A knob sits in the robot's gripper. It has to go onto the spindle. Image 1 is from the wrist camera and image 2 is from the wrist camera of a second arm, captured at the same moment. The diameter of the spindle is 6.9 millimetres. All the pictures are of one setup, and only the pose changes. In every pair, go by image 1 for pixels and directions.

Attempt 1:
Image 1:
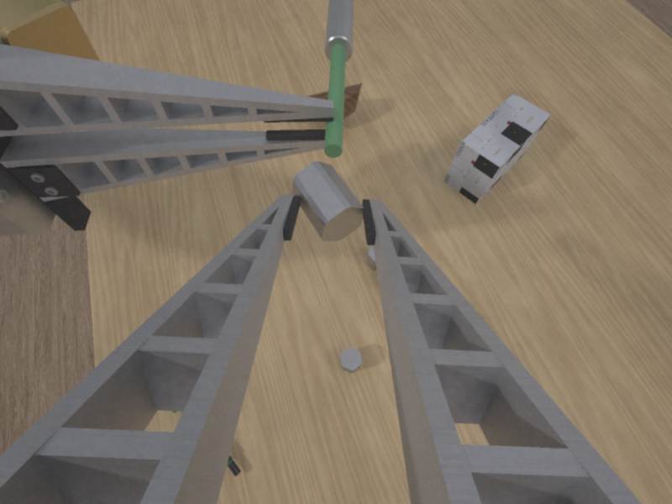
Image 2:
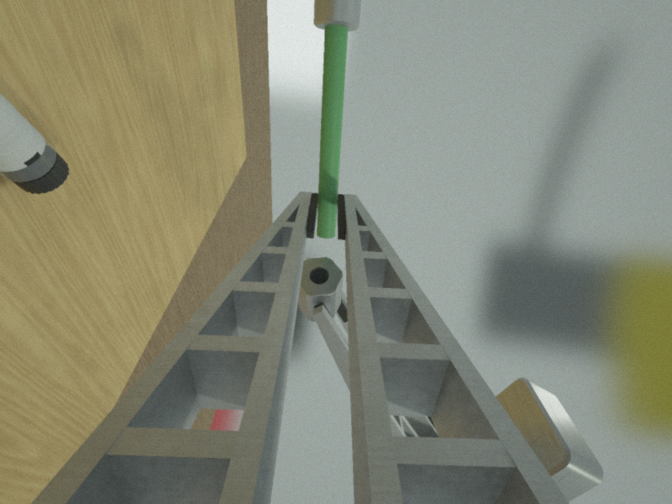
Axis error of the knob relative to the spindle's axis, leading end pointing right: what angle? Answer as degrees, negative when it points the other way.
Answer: -32
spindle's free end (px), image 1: [333, 151]
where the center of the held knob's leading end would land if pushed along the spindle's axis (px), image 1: [314, 153]
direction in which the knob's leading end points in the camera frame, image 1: [-0.50, -0.76, 0.43]

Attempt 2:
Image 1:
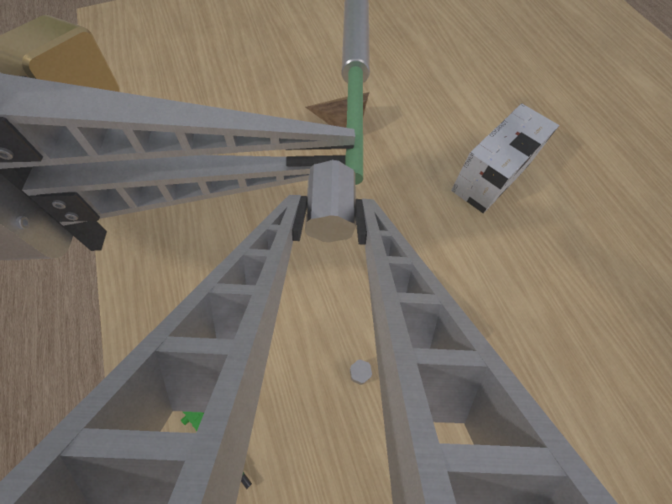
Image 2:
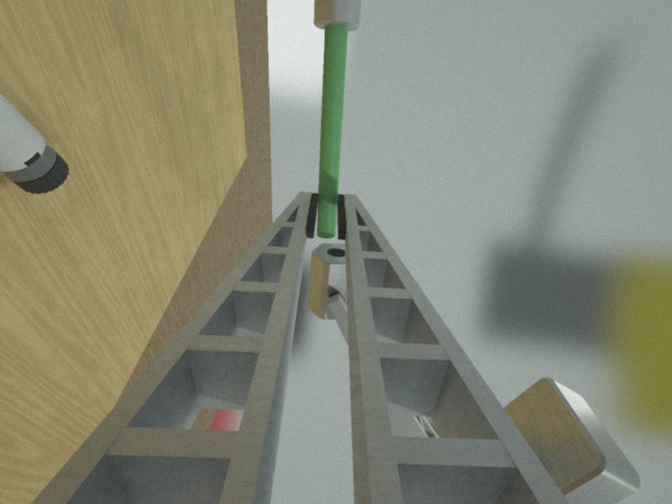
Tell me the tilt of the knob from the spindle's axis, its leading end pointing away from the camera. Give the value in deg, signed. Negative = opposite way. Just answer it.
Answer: -2
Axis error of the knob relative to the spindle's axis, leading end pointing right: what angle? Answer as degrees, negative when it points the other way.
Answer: -1
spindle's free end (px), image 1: [354, 178]
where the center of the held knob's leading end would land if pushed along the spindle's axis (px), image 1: [331, 170]
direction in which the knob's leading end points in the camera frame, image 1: [0.01, -0.89, 0.46]

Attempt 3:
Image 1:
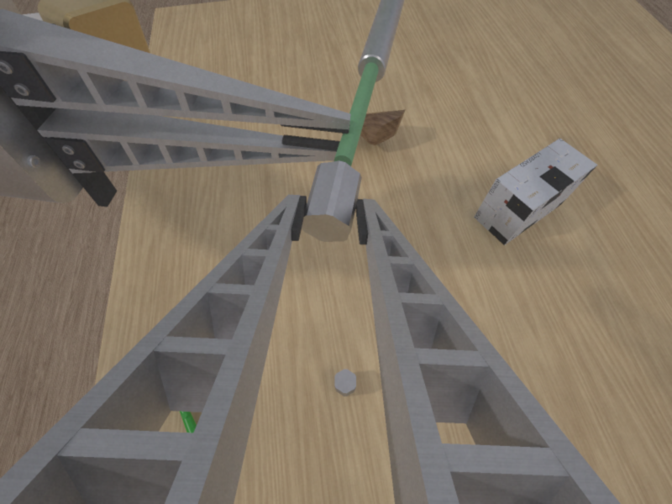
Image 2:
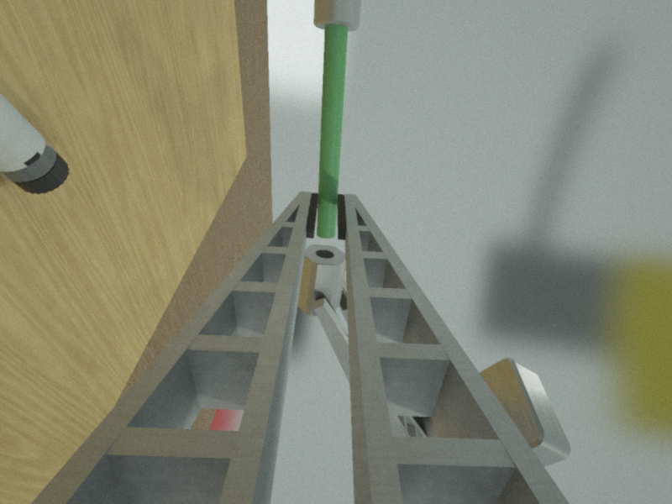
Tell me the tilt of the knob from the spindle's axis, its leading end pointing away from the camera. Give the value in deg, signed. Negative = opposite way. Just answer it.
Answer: -4
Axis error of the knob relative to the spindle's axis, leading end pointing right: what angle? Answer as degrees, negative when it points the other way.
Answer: -3
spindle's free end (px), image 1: [342, 162]
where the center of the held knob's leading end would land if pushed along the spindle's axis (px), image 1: [342, 162]
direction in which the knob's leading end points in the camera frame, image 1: [0.19, -0.87, 0.46]

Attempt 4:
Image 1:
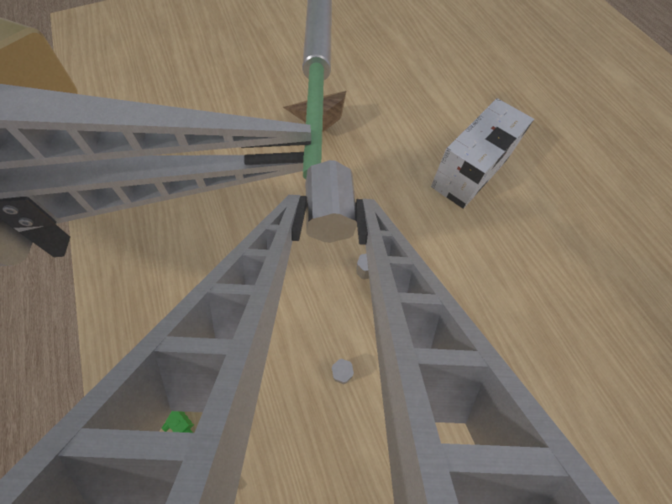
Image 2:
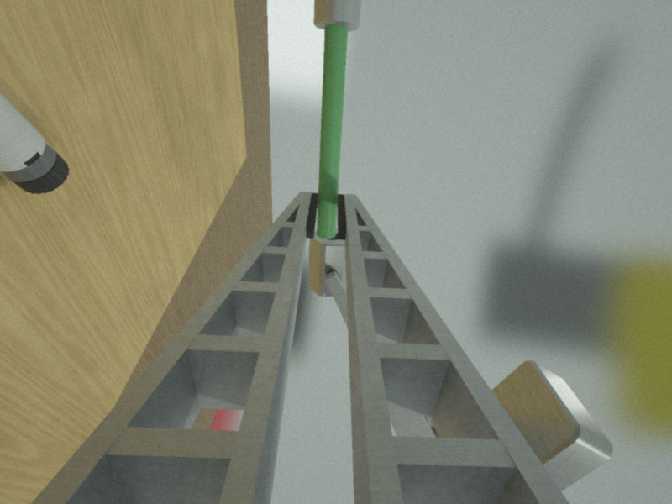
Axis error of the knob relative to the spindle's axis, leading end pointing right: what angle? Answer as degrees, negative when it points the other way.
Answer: -3
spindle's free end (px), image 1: [311, 175]
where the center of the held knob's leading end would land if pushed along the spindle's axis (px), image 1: [328, 171]
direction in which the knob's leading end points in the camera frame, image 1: [-0.06, -0.87, 0.49]

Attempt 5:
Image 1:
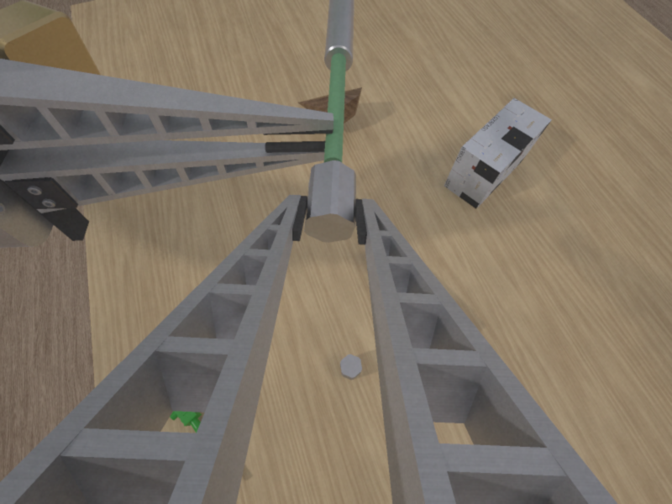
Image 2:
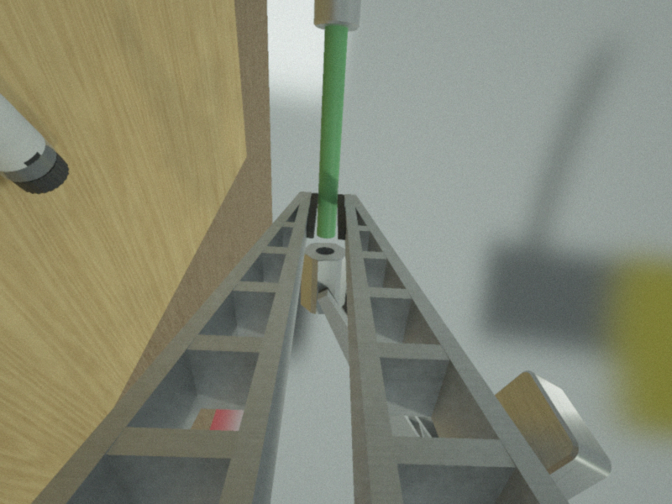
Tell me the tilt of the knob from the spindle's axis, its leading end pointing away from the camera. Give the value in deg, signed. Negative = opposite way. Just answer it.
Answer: 0
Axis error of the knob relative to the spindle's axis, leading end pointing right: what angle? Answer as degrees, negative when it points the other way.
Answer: 0
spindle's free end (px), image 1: [333, 164]
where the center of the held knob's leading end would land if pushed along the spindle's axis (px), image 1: [333, 164]
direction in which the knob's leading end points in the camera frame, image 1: [0.04, -0.87, 0.49]

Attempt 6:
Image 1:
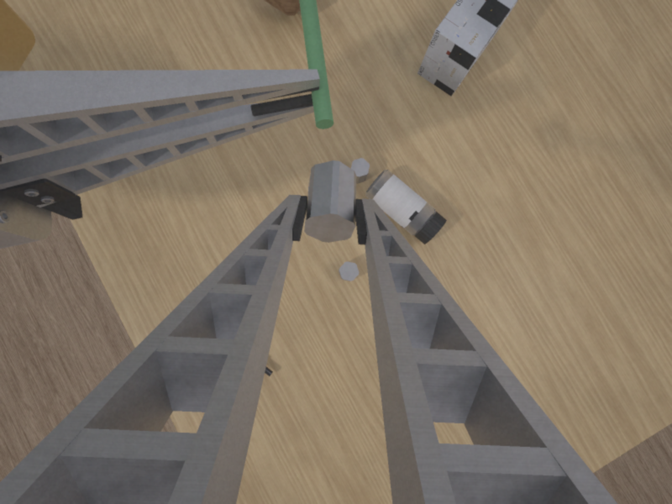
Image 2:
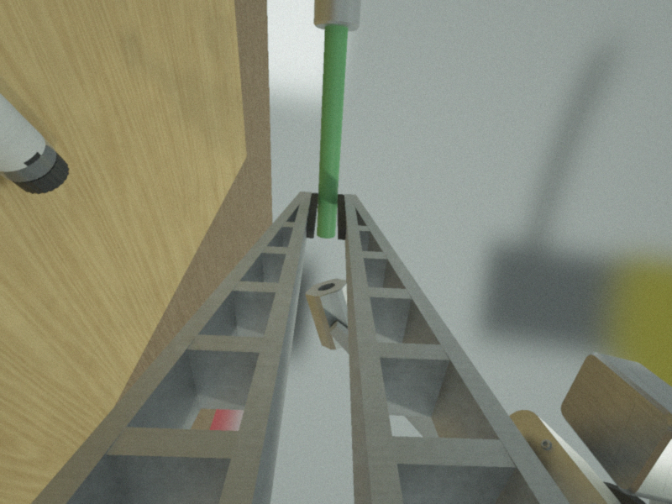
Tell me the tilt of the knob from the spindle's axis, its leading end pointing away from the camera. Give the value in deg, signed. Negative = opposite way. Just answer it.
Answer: 20
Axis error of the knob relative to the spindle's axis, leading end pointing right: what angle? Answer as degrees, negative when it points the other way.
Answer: 8
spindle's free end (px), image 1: [324, 124]
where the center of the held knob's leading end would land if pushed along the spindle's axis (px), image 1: [324, 122]
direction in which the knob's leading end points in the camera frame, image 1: [0.04, -0.87, 0.49]
